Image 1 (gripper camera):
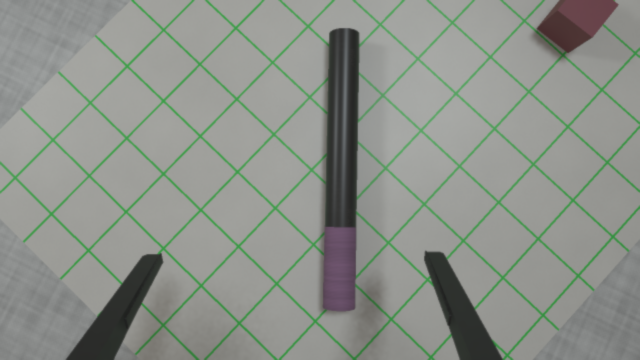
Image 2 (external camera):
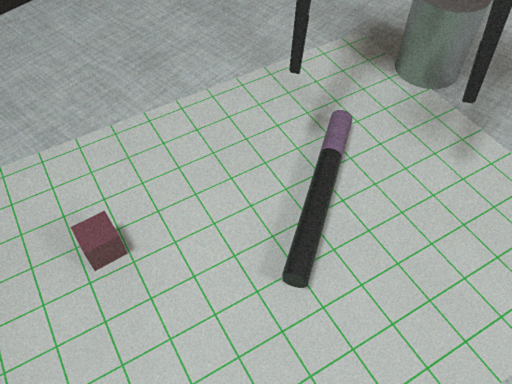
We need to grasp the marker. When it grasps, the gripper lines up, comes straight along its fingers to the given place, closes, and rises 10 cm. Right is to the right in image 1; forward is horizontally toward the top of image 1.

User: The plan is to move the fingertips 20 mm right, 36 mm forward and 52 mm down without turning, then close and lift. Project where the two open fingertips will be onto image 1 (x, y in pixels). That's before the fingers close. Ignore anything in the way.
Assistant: [243, 174] and [439, 172]

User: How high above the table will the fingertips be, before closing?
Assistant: 14 mm

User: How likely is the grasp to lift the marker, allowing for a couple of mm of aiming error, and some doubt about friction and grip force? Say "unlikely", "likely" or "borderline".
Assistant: borderline
